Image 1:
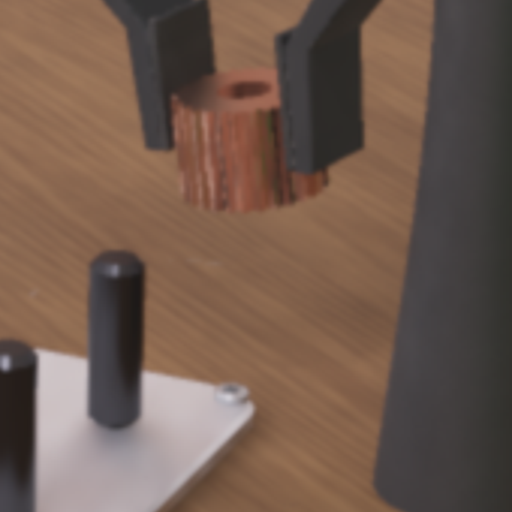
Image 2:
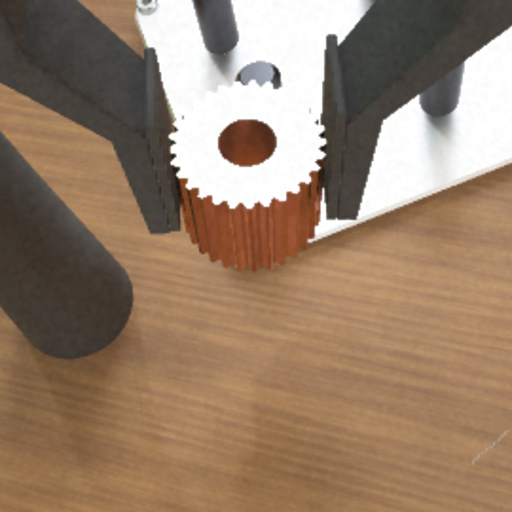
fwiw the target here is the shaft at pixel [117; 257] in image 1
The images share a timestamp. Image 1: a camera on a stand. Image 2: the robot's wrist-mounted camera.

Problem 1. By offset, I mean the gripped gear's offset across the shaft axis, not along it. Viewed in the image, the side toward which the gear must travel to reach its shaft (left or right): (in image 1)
Left
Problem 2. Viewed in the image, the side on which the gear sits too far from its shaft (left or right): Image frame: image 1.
Right
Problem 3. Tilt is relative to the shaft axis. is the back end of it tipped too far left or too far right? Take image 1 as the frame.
left
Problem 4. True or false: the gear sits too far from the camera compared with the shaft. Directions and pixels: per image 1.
True
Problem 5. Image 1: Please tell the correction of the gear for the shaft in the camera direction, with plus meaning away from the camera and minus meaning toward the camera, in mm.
-29.4 mm
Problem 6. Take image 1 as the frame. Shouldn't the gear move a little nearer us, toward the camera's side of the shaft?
Yes
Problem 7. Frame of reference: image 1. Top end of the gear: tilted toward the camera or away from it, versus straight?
Away
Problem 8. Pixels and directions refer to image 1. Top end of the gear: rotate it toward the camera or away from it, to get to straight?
Toward
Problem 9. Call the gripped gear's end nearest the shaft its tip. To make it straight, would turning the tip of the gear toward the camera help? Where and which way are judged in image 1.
No
